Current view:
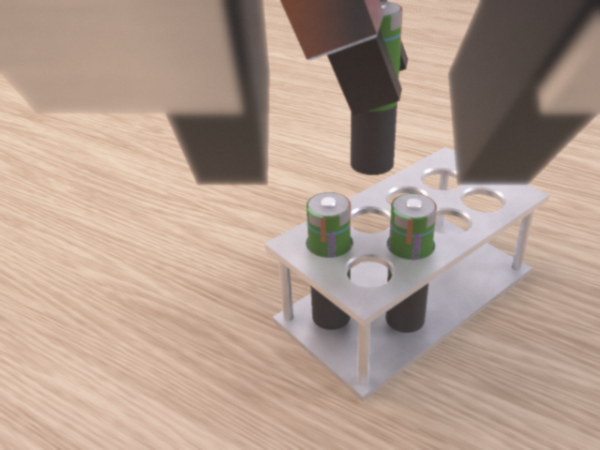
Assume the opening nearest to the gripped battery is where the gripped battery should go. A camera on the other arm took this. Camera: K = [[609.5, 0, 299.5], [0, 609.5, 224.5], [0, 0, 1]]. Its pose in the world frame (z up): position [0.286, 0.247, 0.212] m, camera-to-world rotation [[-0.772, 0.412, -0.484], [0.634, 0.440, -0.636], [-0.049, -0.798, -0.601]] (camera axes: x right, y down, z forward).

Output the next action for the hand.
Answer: It's lined up and straight, so push it straight in.

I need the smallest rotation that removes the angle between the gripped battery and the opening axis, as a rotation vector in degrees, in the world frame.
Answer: [0, 0, 0]

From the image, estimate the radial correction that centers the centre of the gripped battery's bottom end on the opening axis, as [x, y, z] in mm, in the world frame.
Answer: [0.1, -0.2, 0.0]

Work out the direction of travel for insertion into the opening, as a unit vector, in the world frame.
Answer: [0.00, 0.00, -1.00]

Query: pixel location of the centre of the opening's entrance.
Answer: [370, 219]

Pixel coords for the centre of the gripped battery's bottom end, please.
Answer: [372, 164]

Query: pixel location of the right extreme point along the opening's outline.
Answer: [391, 219]

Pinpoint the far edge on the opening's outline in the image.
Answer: [370, 207]

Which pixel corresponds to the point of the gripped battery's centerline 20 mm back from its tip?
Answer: [373, 121]

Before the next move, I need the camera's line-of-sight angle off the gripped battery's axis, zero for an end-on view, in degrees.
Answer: 59°

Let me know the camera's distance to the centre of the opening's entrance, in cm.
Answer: 27.5 cm

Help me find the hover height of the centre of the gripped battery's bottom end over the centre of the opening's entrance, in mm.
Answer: 28.7 mm

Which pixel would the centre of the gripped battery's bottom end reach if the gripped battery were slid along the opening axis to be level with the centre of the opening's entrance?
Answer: [370, 219]

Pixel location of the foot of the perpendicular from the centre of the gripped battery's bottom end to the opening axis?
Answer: [371, 164]

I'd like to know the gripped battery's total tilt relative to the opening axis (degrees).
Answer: 0°
